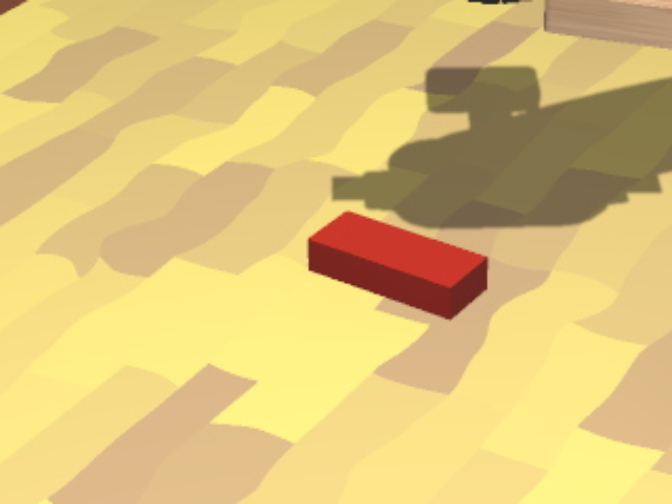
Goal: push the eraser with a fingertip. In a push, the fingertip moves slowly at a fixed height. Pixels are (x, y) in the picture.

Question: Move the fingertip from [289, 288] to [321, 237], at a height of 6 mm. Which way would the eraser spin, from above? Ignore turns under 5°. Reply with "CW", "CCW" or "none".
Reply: CW
